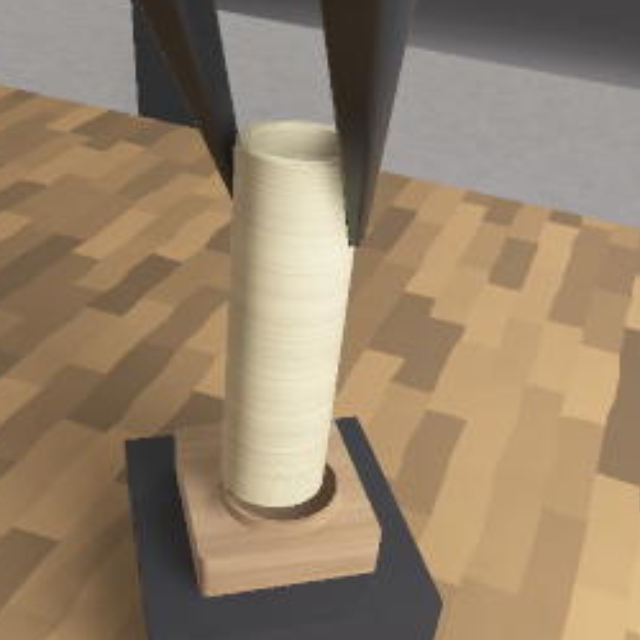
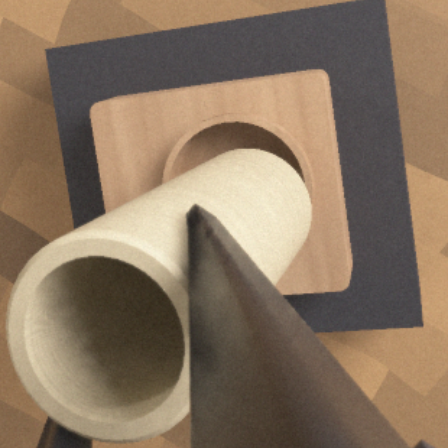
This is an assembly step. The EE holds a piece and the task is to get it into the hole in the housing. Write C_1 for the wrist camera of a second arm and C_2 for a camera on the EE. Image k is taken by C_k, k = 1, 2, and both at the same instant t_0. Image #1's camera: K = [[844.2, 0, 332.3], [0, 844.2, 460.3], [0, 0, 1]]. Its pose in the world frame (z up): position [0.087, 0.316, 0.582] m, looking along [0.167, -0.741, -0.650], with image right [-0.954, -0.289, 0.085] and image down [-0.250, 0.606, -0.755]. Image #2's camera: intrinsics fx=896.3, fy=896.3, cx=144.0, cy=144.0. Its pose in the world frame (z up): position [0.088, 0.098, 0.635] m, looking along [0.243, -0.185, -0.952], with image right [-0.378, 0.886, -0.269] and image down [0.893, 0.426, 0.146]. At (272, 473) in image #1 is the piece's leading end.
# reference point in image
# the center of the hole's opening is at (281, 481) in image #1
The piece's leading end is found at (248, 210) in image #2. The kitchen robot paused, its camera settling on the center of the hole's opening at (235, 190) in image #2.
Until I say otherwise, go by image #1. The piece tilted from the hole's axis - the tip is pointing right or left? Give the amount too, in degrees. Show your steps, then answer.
Tip at (272, 473)
50 mm back along its center line: (282, 362)
If it were straight, that would be at (277, 366)
The difference has a component of 4.2 px right
At about 2.87 px/mm, that's 4.2 / 2.87 = 1.5 mm
Its back end leans asin(1.5 / 50) = 2° that way, so its tip points left
Answer: 2° left
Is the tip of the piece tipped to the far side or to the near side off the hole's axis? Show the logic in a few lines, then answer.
Tip at (272, 473)
50 mm back along its center line: (282, 362)
If it were straight, that would be at (277, 366)
The difference has a component of 4.0 px to the far side
At about 1.63 px/mm, that's 4.0 / 1.63 = 2.5 mm
Its back end leans asin(2.5 / 50) = 3° that way, so its tip points to the near side
Answer: near side
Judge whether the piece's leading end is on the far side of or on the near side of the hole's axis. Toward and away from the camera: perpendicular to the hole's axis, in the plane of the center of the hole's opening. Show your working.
Image #1: tip at (272, 473), hole at (281, 481)
Image #2: tip at (248, 210), hole at (235, 190)
Let g be the gap along the axis, d the offset away from image #1's camera, and s the offset to the right in image #1
s ≈ -3.9 mm
In image #1 it looks 2.8 mm out along the axis: 0.74 g + 0.67 d + 0.01 s = 2.8
In image #2 it looks 7.1 mm across the axis (right is positive): -0.83 d - 0.56 s = 7.1
Solving: g = 9.2 mm, d = -5.9 mm
Answer: near side
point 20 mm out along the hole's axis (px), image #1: (284, 442)
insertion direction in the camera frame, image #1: [-0.08, 0.76, 0.65]
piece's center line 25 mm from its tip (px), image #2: (230, 226)
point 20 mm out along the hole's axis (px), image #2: (224, 203)
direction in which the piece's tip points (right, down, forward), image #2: [0.31, -0.11, 0.94]
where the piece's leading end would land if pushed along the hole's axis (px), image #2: (252, 204)
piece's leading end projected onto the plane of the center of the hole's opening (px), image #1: (271, 490)
